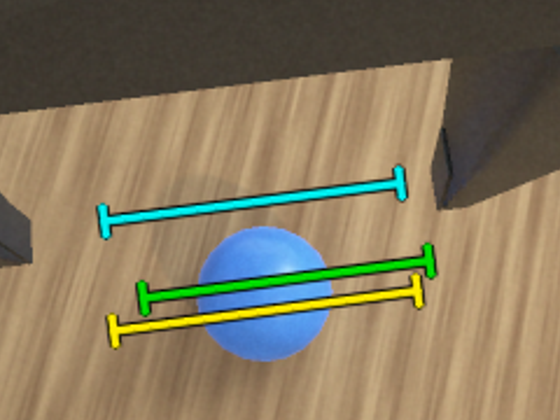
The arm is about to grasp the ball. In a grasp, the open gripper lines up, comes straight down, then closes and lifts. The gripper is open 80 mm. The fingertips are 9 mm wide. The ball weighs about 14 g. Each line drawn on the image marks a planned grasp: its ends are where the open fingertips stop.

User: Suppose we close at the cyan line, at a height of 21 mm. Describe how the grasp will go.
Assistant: The fingers miss it, and close on air.
